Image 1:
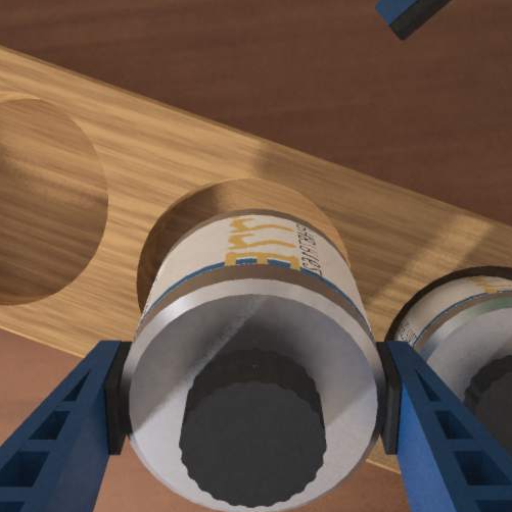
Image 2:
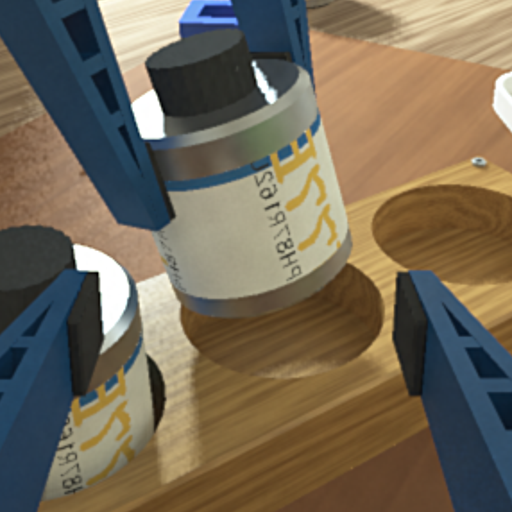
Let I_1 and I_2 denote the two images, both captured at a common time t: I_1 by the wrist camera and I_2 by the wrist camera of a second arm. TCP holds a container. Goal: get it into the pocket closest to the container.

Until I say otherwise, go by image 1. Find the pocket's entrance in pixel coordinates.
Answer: (243, 286)
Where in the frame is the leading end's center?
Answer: (255, 304)
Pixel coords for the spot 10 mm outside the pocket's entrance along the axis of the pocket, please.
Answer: (238, 291)
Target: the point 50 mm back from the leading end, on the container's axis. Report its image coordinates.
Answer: (253, 411)
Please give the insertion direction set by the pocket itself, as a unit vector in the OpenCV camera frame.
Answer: [0.07, -0.10, 0.99]
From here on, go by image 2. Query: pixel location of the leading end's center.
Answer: (263, 266)
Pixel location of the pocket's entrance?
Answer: (282, 306)
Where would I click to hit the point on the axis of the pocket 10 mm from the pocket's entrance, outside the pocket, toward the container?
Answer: (281, 277)
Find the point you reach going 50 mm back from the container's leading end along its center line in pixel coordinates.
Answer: (208, 91)
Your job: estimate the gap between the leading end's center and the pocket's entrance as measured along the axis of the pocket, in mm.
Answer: 14.9 mm
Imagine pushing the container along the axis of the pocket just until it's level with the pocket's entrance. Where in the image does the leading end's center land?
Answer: (265, 311)
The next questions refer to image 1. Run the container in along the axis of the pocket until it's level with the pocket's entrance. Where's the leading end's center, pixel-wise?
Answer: (260, 295)
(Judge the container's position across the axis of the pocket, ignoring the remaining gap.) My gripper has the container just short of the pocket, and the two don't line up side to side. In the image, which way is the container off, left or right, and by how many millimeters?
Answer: Right, 4.5 mm
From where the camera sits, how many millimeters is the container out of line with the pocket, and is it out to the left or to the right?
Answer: 4.5 mm, to the right
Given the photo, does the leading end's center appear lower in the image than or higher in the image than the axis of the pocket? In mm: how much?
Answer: lower, 2.4 mm
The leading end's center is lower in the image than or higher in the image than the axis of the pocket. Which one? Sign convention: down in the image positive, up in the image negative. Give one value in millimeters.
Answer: +2.4
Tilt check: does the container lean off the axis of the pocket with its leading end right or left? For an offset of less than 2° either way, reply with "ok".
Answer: left
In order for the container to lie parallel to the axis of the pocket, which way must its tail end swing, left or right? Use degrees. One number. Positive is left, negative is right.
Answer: +4.8
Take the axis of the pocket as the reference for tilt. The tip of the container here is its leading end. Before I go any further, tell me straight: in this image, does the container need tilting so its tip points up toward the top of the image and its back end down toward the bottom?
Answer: No
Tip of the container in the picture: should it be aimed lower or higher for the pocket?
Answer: lower
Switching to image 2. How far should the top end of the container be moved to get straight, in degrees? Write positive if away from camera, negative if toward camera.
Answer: -5.0°
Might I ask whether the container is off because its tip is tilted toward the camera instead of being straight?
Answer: Yes
